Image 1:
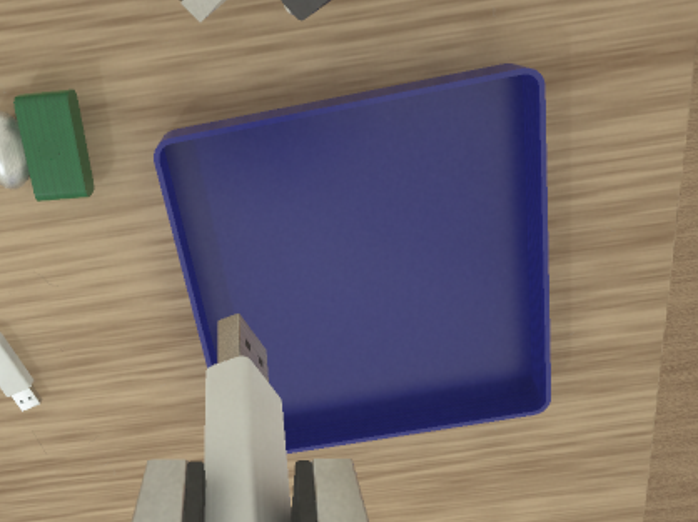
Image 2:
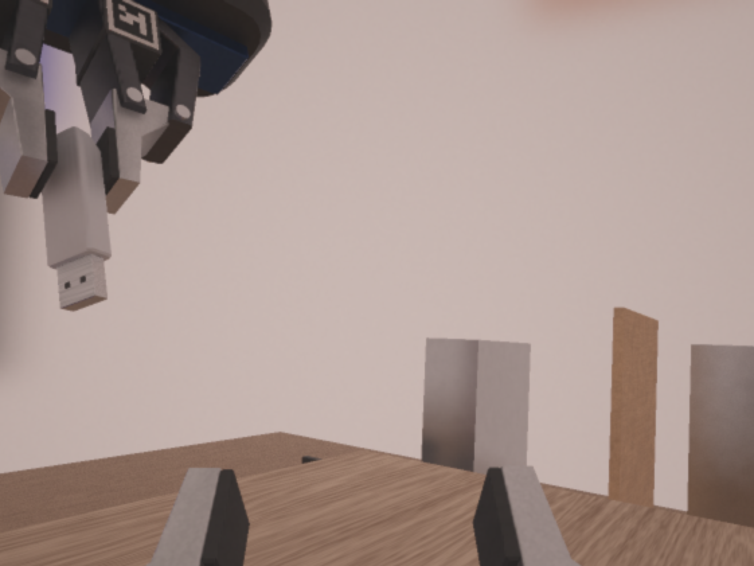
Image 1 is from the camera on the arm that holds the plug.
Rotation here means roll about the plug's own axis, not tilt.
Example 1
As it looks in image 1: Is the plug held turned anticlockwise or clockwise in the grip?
Anticlockwise
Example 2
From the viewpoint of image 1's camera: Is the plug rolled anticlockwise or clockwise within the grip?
Anticlockwise
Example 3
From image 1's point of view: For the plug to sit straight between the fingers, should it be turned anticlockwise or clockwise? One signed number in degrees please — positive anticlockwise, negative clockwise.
-26.5
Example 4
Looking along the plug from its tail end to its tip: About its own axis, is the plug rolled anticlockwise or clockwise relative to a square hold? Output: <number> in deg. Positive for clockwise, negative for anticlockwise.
-26.5
